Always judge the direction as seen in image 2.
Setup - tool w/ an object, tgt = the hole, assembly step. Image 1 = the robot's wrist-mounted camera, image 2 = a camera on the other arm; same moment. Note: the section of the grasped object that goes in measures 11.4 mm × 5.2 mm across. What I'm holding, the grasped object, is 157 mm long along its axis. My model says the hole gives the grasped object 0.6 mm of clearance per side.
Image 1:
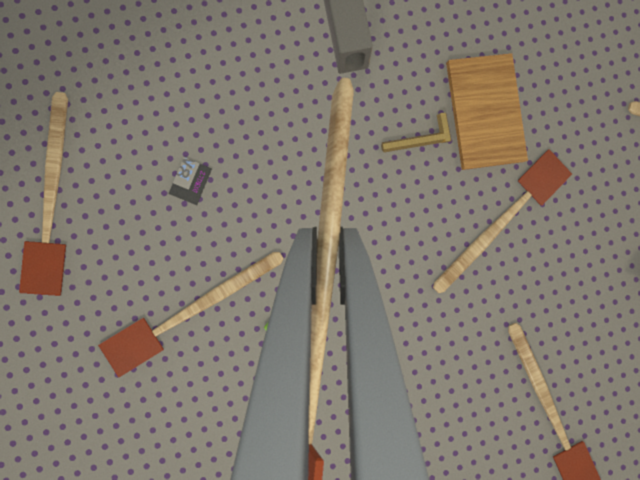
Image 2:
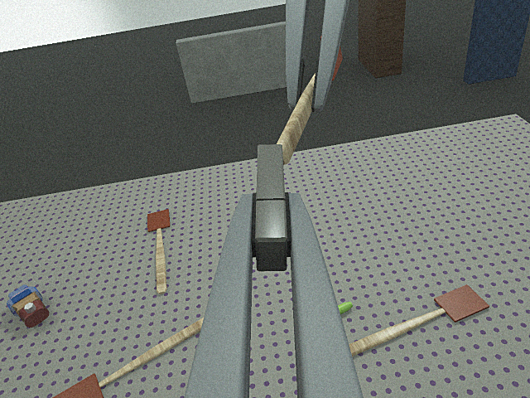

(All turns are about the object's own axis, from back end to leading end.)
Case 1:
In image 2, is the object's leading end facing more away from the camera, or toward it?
Toward
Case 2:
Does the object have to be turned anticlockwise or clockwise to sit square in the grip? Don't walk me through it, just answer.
Clockwise
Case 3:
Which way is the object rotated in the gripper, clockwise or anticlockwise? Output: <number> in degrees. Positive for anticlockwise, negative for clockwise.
17
